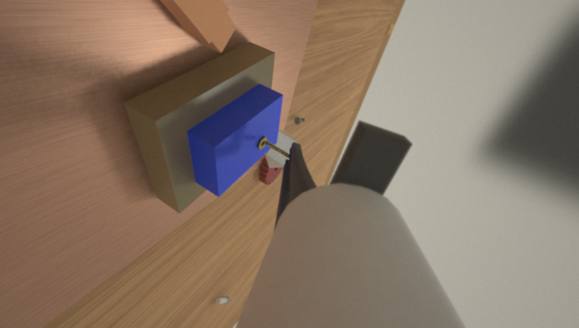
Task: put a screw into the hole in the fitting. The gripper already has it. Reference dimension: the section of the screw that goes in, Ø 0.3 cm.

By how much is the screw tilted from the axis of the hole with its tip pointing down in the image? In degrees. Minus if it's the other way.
-2
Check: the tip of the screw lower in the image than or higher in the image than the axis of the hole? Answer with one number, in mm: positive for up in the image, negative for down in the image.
1.7
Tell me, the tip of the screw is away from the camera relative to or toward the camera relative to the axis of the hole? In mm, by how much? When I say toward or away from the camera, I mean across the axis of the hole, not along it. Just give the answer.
6.5 mm toward
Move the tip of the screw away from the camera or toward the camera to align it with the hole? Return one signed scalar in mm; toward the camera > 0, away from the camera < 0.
-6.5
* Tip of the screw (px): (265, 142)
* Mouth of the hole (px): (263, 143)
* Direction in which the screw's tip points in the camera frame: [-0.82, -0.50, 0.27]
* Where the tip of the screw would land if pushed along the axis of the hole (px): (260, 139)
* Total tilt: 3 degrees
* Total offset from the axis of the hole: 6.7 mm
